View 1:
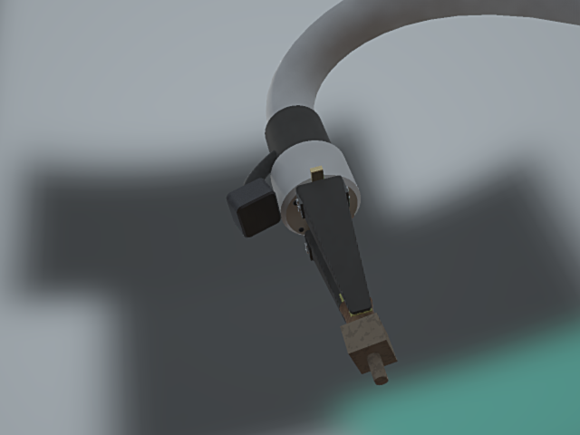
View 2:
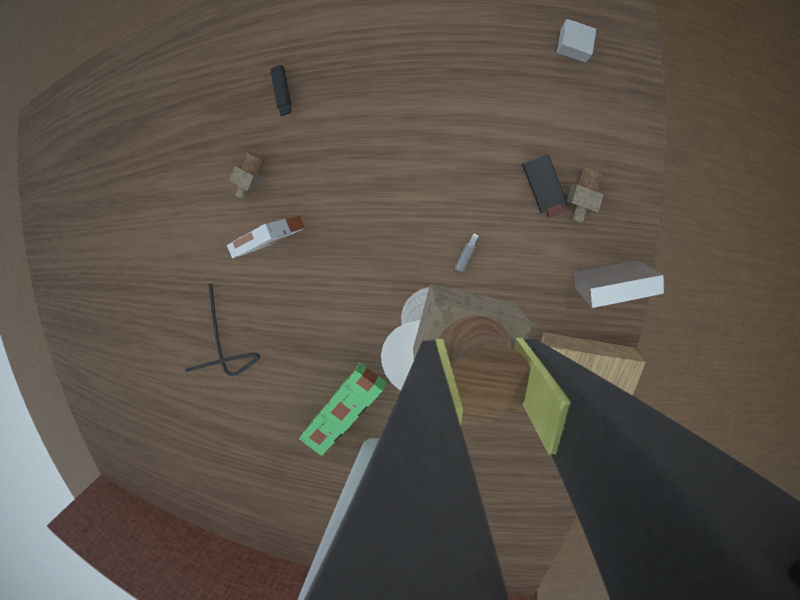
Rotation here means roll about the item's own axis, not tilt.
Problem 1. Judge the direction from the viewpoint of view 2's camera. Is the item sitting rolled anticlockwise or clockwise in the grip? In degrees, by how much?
13 degrees clockwise

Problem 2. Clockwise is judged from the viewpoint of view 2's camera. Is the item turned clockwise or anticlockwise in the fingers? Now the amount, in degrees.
13 degrees clockwise

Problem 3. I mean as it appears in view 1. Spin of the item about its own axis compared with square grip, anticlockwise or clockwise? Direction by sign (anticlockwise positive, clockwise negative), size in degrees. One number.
+13

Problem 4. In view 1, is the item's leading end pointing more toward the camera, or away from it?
Toward
